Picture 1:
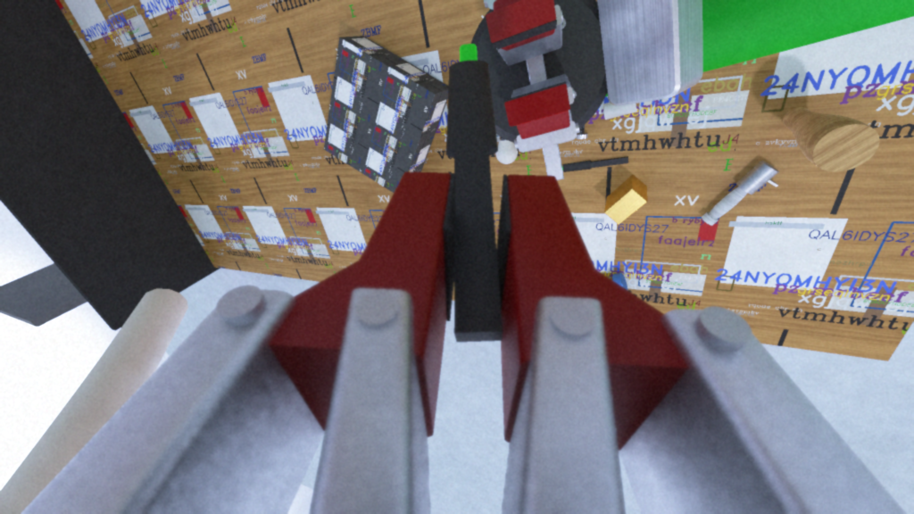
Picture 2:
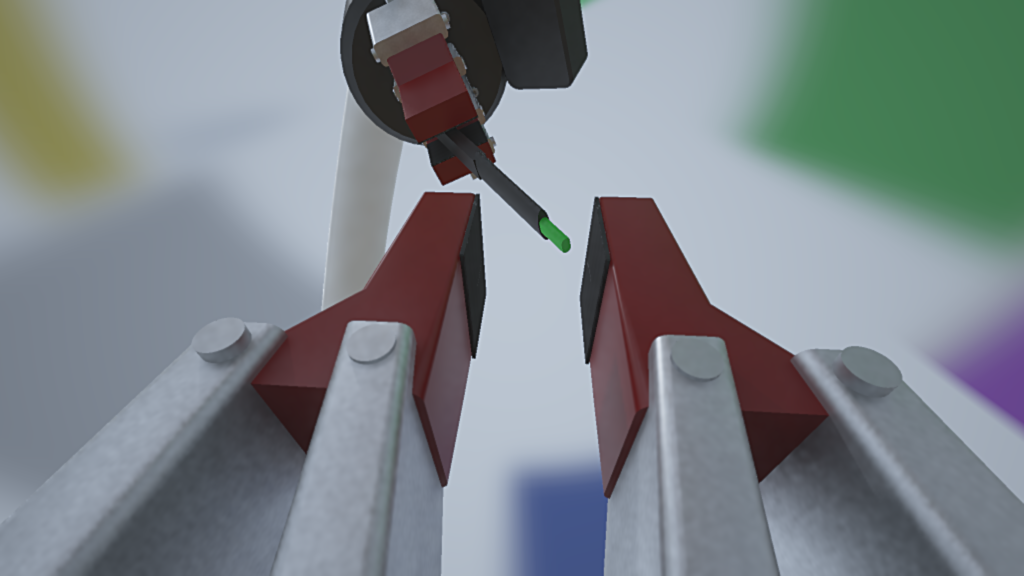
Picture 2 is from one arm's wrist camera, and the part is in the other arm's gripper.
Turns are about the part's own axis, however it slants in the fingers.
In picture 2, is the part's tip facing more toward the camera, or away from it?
toward
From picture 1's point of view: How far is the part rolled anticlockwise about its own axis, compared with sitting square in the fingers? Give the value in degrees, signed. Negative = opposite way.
4
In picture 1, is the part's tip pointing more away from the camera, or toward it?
away
